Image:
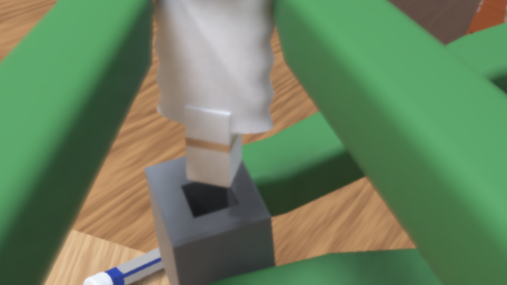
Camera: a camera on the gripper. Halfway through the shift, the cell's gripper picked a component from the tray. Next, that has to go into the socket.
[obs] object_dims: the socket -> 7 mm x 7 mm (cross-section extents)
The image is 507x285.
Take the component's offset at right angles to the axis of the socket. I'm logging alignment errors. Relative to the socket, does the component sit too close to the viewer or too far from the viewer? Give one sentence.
It sits too close to the viewer.
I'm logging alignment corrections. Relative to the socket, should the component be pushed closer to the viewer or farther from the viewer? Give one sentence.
It should be pushed farther from the viewer.
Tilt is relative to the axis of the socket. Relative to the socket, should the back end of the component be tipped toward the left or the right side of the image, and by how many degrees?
Toward the left side, 5 degrees
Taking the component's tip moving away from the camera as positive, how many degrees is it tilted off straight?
-6°
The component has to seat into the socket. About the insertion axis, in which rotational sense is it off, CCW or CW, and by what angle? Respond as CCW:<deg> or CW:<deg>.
CW:34
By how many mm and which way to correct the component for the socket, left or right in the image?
1.2 mm left
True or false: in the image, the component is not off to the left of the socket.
True
